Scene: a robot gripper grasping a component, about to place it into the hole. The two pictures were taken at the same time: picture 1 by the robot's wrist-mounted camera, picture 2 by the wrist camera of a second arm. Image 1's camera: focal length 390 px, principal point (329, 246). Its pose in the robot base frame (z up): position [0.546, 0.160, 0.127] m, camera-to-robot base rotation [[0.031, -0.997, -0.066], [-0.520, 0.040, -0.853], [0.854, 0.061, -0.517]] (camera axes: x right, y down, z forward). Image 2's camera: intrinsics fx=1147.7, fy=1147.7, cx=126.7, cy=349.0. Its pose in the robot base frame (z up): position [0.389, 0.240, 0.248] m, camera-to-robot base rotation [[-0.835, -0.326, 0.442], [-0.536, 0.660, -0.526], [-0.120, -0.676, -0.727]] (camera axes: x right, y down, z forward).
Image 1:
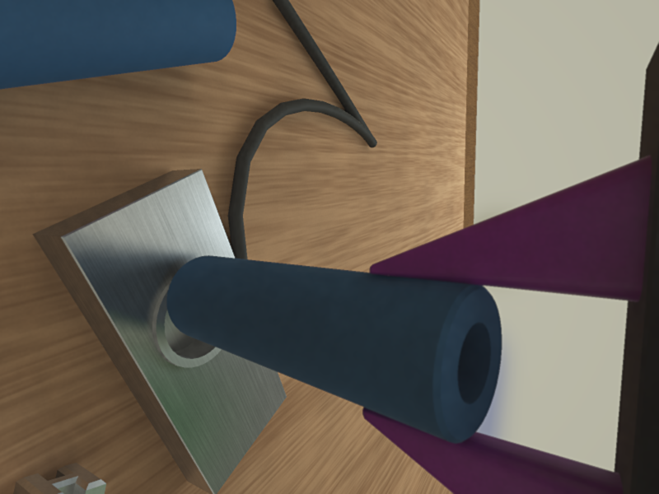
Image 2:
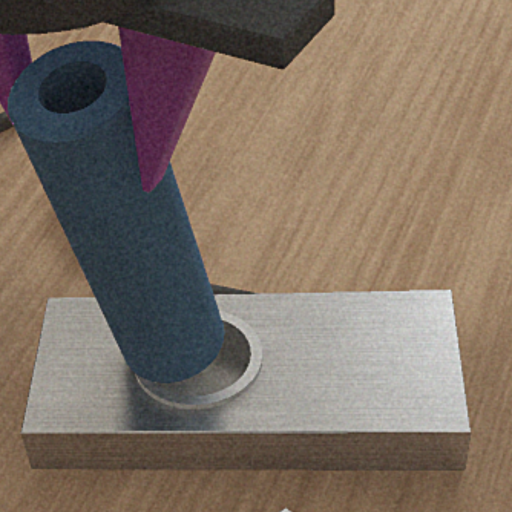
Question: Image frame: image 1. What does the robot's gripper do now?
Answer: Swing the component's rear end 2° toward the top of the picture and 12° away from the viewer, pivoting on its tip. Move the component 7 mm toward the bottom of the picture and 2 mm away from the viewer. Then push it straight in.
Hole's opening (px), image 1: (200, 316)
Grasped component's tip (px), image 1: (207, 296)
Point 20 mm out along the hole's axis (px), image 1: (242, 326)
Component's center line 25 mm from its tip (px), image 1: (249, 307)
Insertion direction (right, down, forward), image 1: [-0.85, -0.06, 0.52]
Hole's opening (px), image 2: (197, 355)
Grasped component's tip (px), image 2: (172, 337)
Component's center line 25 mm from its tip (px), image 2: (151, 284)
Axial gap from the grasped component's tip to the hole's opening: 3 mm
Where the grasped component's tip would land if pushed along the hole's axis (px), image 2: (173, 345)
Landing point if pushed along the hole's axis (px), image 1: (201, 295)
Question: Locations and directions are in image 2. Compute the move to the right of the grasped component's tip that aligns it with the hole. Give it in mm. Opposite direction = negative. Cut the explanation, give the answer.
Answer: 6
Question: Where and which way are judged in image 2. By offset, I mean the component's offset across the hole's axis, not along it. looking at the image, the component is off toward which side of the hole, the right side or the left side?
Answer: the left side
